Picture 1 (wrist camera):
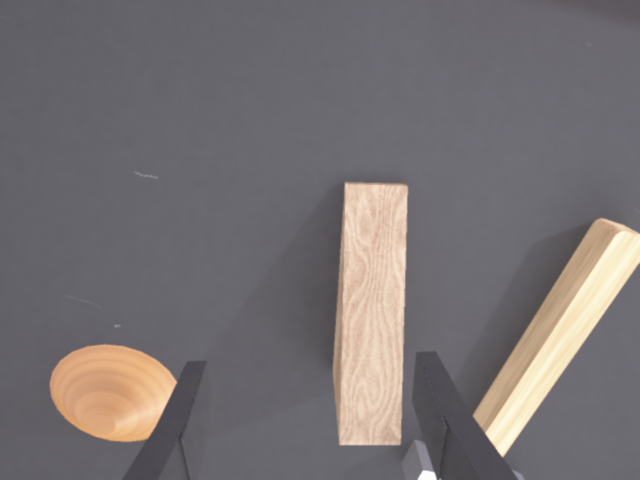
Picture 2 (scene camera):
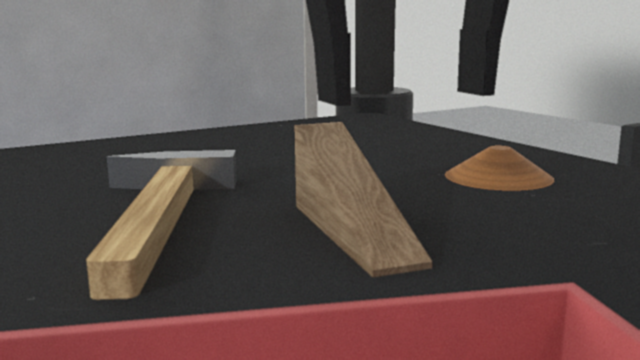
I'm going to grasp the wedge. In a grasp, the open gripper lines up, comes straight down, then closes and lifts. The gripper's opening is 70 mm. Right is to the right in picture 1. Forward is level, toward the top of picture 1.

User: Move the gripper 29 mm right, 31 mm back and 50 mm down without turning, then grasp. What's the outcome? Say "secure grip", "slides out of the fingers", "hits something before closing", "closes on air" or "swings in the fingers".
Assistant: secure grip

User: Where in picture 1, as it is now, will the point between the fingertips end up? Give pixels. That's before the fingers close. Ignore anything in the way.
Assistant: (370, 355)

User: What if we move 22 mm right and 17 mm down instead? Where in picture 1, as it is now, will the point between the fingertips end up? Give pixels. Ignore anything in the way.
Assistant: (370, 348)

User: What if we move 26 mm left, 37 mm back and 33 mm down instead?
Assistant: (255, 394)
